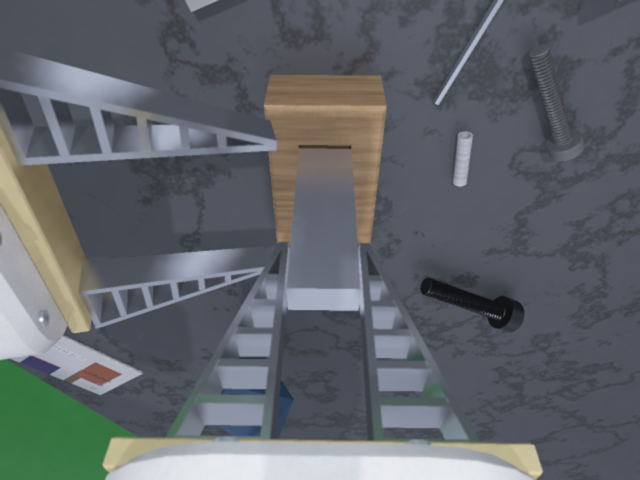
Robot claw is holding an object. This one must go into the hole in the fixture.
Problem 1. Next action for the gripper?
It's lined up and straight, so push it straight in.

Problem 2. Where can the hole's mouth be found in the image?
x=324, y=156

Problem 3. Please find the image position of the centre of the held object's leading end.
x=325, y=159

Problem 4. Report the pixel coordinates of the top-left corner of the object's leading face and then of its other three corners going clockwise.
x=298, y=148, x=351, y=148, x=350, y=169, x=299, y=169

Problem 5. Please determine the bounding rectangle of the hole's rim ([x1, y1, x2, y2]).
[298, 145, 351, 166]

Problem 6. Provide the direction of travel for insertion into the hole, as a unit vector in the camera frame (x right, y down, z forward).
[0.01, -0.70, 0.71]

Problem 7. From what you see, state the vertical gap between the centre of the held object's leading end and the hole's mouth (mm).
2.4 mm

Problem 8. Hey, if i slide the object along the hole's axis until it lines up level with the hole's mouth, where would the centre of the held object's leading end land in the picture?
x=325, y=156

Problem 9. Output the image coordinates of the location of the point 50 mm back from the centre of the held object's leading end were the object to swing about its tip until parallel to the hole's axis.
x=324, y=241
